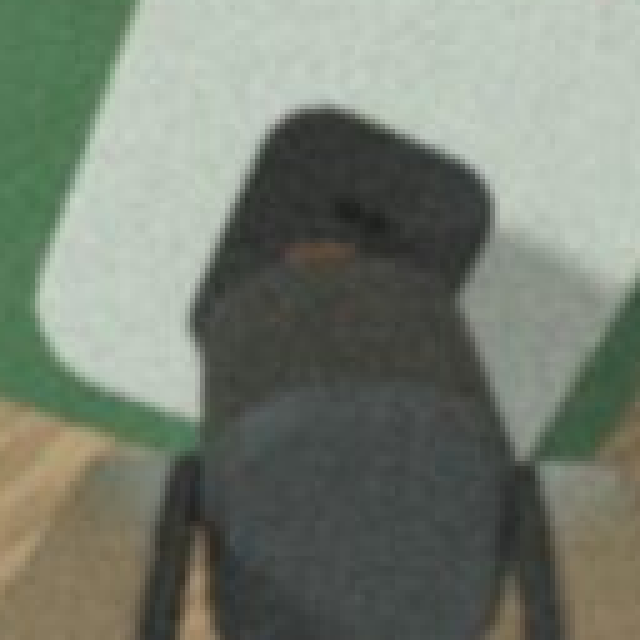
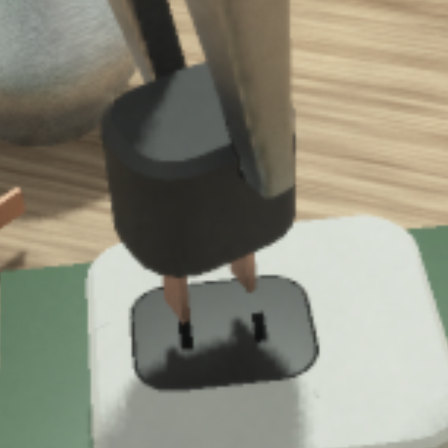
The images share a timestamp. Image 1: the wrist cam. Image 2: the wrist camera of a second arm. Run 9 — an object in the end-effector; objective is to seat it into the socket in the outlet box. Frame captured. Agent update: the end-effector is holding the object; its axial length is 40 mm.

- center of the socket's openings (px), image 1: [338, 272]
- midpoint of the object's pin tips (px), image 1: [321, 309]
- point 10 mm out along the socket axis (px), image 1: [343, 315]
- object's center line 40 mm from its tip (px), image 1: [361, 560]
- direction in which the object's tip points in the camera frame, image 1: [-0.09, -0.56, 0.82]
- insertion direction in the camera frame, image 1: [-0.06, -0.55, 0.83]
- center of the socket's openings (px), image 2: [222, 331]
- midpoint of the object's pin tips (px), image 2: [210, 296]
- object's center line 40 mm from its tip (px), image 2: [196, 110]
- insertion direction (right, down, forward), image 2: [0.04, 0.74, 0.68]
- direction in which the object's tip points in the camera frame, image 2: [0.03, 0.71, 0.71]
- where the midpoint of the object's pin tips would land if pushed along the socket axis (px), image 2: [212, 325]
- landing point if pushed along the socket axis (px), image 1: [318, 280]
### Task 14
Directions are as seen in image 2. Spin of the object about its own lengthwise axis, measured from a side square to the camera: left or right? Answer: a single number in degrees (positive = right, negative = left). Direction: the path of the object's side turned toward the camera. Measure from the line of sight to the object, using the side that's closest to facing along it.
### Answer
26.6
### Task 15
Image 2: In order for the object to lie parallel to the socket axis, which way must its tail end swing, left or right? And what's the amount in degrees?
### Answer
0.0°
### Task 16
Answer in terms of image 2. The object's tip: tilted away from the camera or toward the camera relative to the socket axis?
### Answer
away
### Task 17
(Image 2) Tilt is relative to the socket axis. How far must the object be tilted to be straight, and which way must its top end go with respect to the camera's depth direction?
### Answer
2.5 degrees, top end away from the camera
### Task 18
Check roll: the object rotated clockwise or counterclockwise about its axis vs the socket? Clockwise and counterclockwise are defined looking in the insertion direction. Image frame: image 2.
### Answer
counterclockwise
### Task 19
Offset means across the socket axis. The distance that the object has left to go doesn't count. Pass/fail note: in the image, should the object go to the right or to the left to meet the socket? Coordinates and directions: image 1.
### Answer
To the right
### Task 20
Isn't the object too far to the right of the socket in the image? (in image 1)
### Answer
No
